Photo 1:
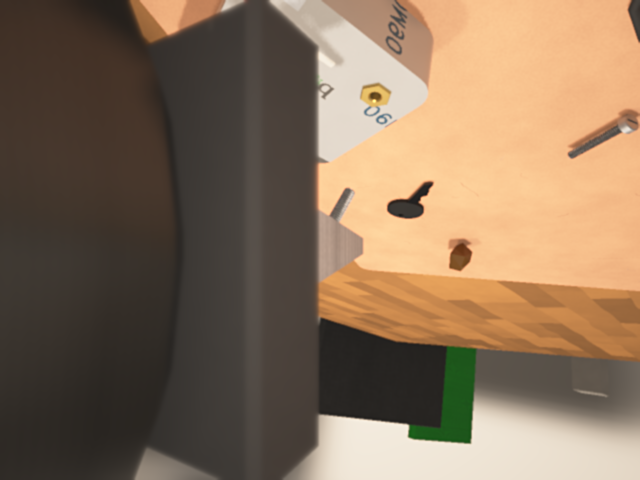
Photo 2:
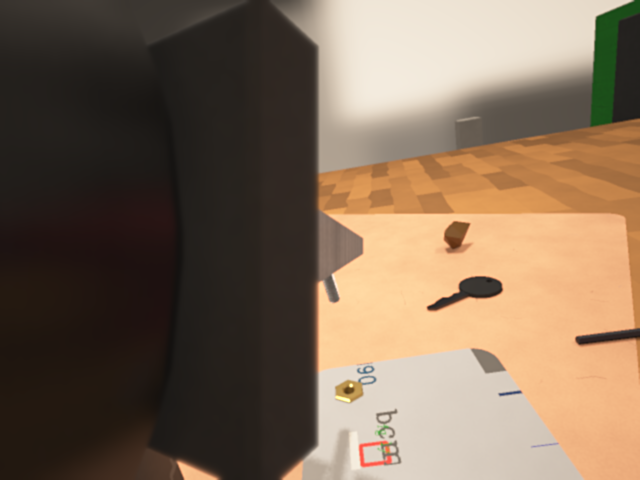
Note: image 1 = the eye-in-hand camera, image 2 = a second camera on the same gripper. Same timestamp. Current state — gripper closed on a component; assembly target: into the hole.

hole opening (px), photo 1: [375, 97]
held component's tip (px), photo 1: [349, 191]
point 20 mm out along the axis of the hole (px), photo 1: [366, 143]
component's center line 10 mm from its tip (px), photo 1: [337, 213]
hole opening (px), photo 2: [348, 389]
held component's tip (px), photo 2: [334, 299]
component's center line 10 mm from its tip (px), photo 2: [327, 278]
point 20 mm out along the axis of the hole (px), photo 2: [339, 344]
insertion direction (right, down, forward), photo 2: [0.19, 0.93, 0.32]
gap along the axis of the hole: 39.3 mm
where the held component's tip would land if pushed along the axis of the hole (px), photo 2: [353, 393]
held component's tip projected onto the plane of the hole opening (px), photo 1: [367, 95]
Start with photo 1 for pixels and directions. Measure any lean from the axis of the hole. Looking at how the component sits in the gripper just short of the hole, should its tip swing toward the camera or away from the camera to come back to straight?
Its tip should swing 14° toward the camera.
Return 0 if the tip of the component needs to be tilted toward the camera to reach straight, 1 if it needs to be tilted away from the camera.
0
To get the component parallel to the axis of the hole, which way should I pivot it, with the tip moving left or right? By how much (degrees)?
left, 14 degrees
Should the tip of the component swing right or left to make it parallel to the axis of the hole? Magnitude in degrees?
left, 14 degrees
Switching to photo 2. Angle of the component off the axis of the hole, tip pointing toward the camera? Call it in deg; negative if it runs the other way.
-19
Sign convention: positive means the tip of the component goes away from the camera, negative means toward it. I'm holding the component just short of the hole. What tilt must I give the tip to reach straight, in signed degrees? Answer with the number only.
-19
